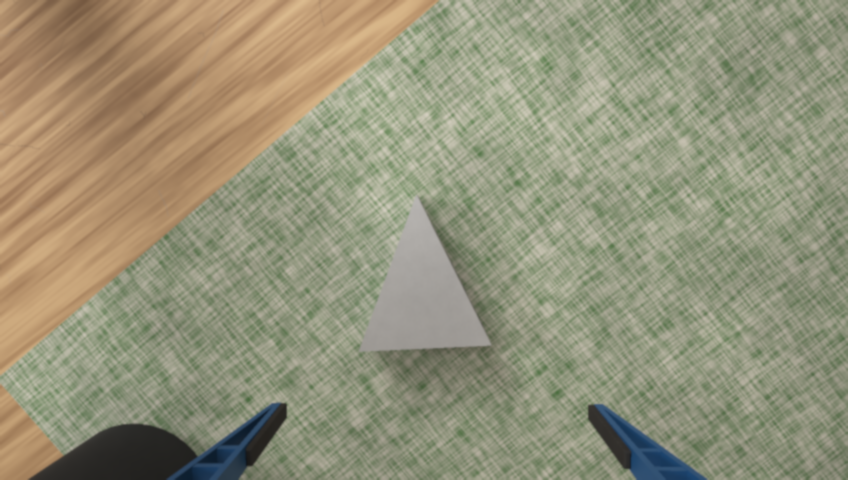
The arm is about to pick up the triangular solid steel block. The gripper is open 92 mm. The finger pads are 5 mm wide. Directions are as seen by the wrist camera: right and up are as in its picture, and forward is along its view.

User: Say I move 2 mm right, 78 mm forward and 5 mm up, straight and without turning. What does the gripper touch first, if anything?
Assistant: Nothing

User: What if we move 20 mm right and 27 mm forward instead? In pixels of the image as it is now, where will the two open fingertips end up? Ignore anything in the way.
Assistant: (364, 383) and (618, 384)

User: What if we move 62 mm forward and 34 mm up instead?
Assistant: (327, 281) and (538, 281)

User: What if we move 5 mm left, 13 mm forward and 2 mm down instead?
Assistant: (284, 401) and (559, 402)

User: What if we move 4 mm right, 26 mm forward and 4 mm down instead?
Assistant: (317, 395) and (573, 396)
